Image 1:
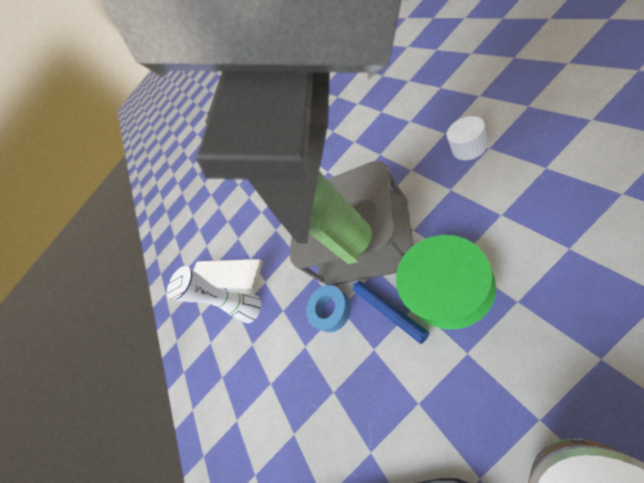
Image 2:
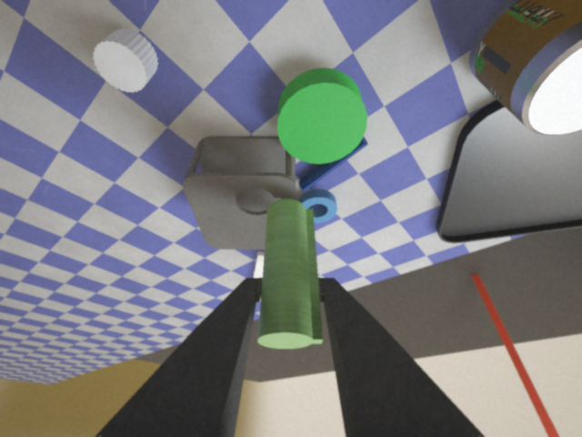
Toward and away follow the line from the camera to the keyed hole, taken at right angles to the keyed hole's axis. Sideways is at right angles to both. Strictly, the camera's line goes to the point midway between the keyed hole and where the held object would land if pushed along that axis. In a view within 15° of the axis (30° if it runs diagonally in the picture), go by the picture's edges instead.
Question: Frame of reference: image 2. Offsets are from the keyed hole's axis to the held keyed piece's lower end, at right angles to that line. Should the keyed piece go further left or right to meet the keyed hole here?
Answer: left
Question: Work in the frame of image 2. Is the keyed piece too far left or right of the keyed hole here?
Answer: right
